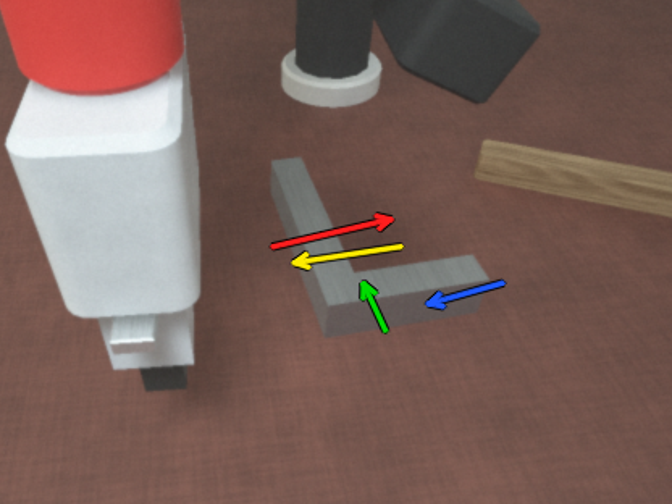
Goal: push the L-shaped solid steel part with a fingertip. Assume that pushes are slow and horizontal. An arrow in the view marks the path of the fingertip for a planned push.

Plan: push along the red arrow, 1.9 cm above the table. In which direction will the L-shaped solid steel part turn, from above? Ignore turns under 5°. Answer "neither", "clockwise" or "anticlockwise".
clockwise
